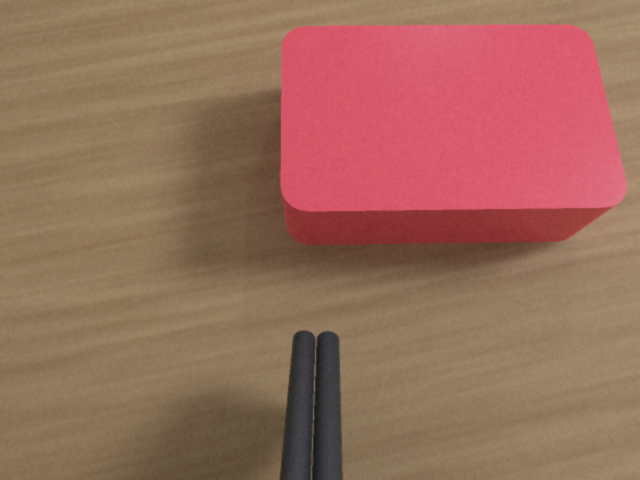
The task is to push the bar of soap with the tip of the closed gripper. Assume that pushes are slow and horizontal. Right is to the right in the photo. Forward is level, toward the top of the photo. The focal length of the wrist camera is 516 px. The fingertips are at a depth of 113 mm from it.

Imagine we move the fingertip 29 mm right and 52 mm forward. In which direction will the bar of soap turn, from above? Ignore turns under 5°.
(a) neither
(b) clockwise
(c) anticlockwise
a

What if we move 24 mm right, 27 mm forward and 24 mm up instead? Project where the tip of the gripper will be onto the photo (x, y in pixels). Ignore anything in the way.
[439, 212]
